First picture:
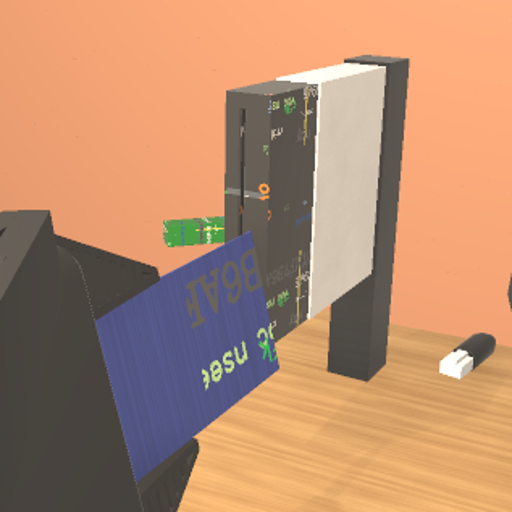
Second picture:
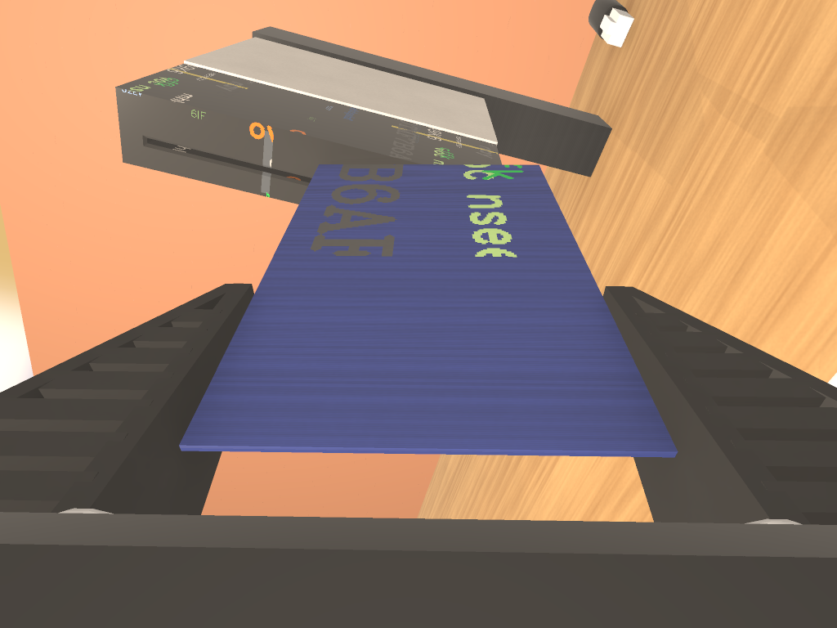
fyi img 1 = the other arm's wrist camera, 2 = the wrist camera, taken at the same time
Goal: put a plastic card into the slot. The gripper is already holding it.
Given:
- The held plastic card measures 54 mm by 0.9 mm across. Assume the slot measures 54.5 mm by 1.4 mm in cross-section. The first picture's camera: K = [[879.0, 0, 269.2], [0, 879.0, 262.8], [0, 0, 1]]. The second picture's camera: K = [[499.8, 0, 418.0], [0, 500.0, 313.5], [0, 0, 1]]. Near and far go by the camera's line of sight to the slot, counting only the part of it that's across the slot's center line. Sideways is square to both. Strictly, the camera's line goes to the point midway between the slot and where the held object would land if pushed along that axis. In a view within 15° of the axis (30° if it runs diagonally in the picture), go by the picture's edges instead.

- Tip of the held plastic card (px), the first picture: [265, 301]
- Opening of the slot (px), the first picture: [241, 185]
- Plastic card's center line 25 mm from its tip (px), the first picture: [228, 325]
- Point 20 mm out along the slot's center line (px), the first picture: [211, 197]
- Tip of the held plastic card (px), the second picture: [428, 166]
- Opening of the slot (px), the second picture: [256, 168]
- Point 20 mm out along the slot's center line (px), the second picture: [227, 197]
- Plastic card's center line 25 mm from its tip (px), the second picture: [428, 209]
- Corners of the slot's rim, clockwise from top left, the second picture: [149, 139], [358, 190], [358, 195], [149, 145]
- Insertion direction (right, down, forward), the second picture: [0.04, -0.56, 0.83]
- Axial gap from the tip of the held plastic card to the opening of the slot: 0.8 mm
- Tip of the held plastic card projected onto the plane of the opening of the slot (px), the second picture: [428, 164]
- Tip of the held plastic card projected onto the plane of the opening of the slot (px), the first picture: [266, 300]
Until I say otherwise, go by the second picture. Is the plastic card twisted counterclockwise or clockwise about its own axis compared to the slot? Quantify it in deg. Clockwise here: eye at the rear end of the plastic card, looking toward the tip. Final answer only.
14 deg counterclockwise
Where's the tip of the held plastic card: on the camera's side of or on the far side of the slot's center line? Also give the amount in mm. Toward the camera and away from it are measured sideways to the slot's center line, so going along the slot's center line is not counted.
24.2 mm to the camera's side
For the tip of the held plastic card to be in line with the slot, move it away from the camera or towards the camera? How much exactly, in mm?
24.2 mm away
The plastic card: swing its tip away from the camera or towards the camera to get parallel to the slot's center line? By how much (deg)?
1 deg away
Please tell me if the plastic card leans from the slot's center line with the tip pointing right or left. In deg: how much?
3 deg left
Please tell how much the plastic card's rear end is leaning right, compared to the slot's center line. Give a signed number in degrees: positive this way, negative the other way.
+3
